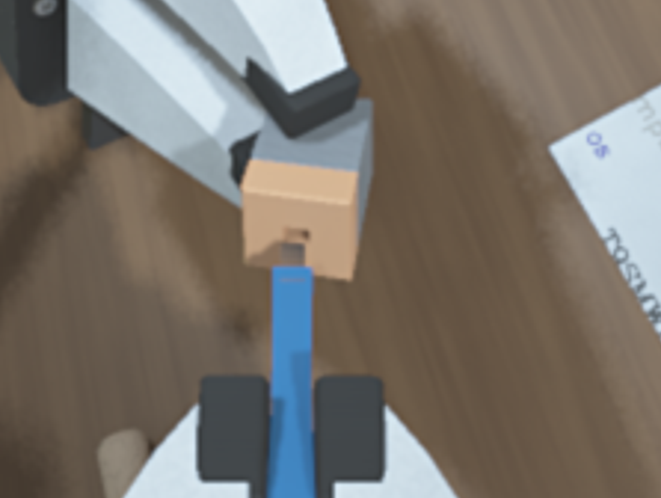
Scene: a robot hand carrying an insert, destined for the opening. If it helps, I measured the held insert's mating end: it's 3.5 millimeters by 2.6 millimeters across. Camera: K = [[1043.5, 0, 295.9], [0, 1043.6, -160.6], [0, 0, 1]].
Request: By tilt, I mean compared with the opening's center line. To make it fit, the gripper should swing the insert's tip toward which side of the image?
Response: Right
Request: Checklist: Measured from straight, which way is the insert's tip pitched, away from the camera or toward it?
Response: The tip is pitched 12° away from the camera.
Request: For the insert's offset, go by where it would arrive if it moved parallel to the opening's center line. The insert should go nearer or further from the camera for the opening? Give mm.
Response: Nearer, 1 mm.
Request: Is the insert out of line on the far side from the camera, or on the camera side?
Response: On the far side from the camera, 1 mm.
